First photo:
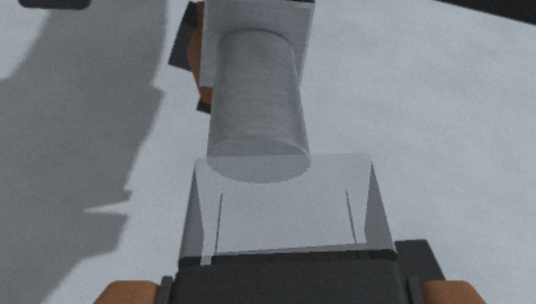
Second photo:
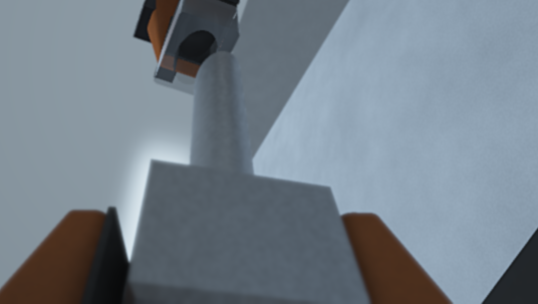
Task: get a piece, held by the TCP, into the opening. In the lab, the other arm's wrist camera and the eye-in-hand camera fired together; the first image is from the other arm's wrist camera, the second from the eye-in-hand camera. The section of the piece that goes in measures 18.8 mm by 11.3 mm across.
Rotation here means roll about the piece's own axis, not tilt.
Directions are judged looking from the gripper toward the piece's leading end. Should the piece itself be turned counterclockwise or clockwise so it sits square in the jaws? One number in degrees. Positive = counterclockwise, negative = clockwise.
14

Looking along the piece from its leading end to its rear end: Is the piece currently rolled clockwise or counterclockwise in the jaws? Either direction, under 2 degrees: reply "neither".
Counterclockwise

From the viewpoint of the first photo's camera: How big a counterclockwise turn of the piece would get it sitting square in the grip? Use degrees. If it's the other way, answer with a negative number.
-14

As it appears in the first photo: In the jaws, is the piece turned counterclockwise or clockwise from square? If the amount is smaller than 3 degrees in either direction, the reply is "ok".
Counterclockwise
